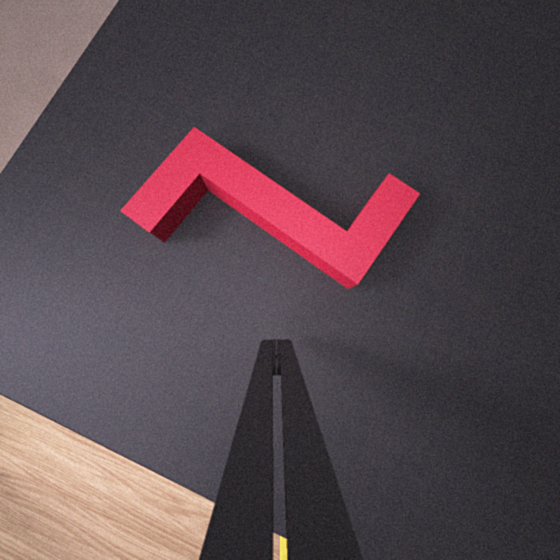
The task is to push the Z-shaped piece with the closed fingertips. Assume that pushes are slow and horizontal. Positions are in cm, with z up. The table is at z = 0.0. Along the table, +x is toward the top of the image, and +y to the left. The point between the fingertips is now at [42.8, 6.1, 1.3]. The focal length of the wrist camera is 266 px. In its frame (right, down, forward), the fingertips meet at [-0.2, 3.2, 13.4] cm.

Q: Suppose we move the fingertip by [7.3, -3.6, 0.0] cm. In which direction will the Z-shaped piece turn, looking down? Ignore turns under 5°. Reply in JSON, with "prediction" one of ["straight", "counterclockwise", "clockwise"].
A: {"prediction": "counterclockwise"}

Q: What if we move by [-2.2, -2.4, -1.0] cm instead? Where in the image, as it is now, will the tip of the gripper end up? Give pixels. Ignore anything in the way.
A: [322, 384]

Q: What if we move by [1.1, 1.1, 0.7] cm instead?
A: [254, 321]
